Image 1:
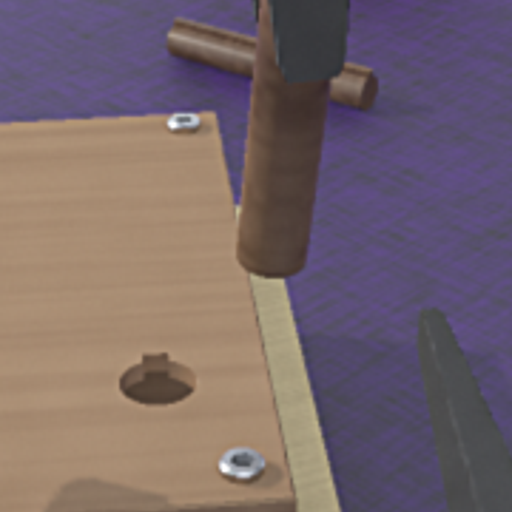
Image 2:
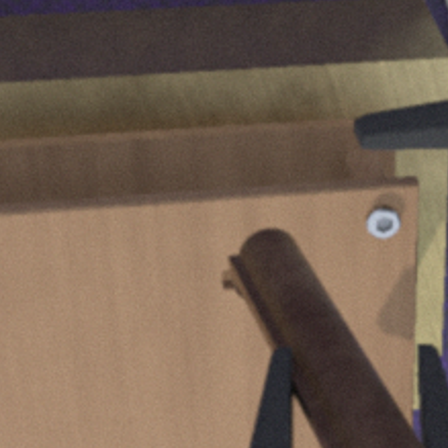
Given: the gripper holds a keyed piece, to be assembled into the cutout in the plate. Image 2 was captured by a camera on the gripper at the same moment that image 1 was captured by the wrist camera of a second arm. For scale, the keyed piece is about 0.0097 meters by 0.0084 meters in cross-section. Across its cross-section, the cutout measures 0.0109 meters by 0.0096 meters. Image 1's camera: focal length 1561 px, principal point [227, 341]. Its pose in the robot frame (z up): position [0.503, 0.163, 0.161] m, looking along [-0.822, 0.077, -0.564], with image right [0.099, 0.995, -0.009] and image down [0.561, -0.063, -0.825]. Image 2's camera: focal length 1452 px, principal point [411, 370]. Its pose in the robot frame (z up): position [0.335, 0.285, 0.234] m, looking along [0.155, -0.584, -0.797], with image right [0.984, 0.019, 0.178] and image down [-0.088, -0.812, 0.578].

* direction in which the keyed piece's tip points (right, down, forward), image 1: [-0.07, 0.73, 0.68]
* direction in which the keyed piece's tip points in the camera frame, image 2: [-0.33, -0.50, 0.80]
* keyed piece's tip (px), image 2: [268, 256]
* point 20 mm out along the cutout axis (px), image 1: [152, 240]

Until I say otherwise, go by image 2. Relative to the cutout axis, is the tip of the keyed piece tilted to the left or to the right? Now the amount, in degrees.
10 degrees left

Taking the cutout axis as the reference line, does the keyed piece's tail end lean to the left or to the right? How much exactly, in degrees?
10 degrees right
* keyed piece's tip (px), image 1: [271, 255]
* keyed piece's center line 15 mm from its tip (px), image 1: [283, 151]
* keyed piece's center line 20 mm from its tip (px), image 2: [309, 327]
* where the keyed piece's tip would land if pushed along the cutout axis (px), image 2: [256, 195]
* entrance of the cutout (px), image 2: [263, 277]
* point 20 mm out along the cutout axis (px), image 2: [277, 353]
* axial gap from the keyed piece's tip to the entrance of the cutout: 17 mm
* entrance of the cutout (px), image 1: [158, 382]

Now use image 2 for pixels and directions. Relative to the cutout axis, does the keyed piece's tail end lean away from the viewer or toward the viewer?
toward

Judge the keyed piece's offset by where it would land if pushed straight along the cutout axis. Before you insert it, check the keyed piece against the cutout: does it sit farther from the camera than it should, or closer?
Closer

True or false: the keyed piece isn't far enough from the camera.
True
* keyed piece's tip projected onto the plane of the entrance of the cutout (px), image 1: [270, 373]
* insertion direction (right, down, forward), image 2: [-0.18, -0.58, 0.80]

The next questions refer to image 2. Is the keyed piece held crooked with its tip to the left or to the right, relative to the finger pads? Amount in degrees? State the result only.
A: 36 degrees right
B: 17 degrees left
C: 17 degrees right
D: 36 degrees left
B

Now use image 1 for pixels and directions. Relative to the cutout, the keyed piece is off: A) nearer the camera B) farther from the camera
B

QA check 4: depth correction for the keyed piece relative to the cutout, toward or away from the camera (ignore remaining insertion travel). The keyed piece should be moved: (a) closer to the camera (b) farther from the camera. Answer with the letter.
a
